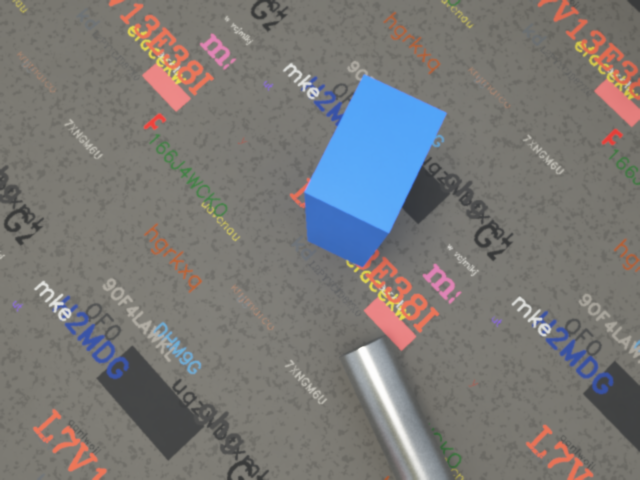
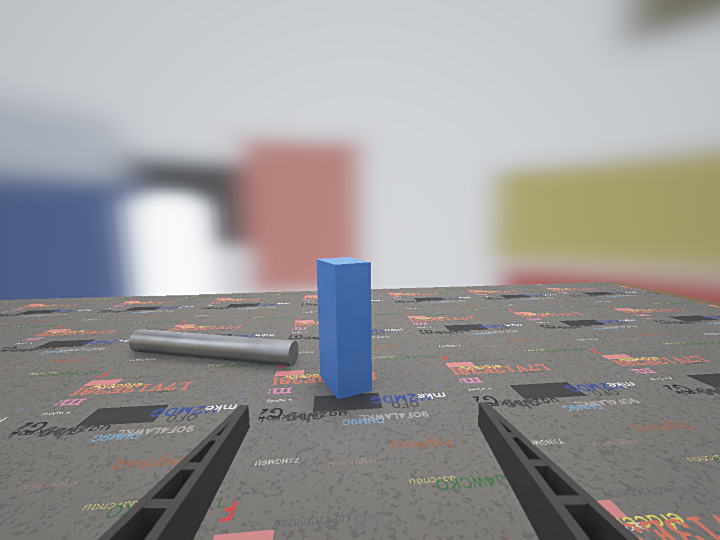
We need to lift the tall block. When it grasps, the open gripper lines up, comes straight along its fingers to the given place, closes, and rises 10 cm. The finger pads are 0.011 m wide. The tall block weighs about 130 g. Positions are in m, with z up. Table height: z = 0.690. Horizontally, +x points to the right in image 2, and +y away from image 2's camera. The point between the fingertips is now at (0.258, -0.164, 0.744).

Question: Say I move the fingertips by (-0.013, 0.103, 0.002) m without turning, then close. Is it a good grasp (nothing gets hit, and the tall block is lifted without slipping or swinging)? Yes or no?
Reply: No
